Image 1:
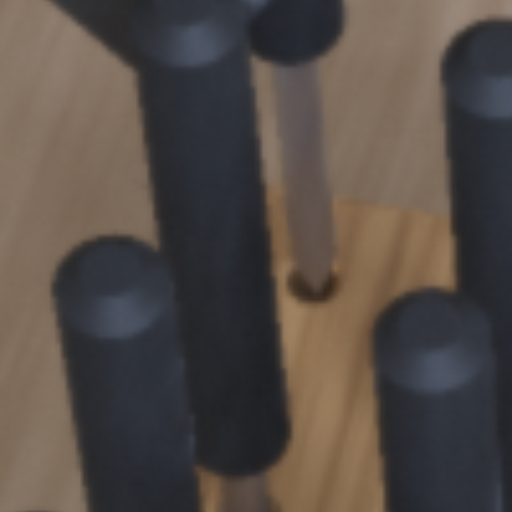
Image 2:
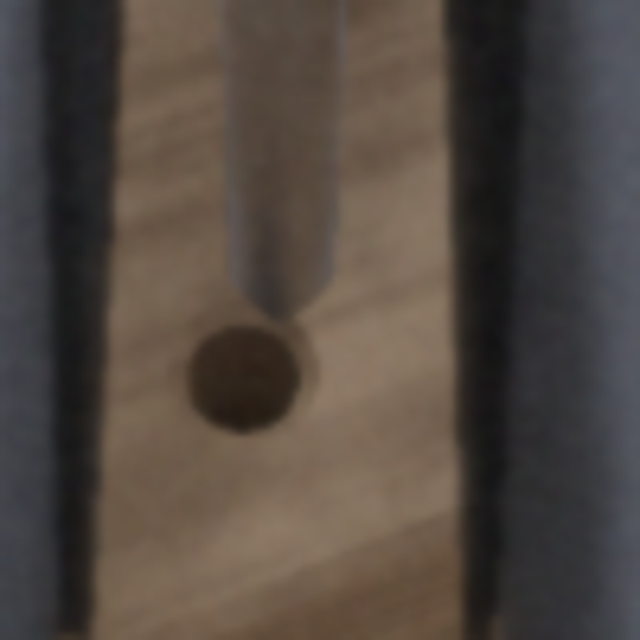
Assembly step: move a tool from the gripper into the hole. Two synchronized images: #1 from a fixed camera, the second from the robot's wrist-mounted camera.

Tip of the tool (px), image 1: (317, 290)
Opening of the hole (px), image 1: (311, 276)
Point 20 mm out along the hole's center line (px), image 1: (298, 144)
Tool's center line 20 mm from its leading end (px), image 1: (304, 157)
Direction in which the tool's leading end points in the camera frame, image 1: [0.06, 0.47, 0.88]
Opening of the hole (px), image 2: (242, 372)
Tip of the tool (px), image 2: (280, 318)
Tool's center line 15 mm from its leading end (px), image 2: (282, 153)
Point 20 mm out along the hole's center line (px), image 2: (240, 153)
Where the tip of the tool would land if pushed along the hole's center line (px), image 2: (280, 330)
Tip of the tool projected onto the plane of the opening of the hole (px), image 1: (317, 297)
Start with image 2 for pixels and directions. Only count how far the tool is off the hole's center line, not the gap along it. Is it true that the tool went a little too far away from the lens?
Yes
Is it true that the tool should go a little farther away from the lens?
No
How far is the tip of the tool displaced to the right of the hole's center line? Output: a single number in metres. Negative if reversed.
0.0013
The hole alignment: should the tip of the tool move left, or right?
Left
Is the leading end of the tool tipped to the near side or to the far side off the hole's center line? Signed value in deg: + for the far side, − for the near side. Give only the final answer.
0
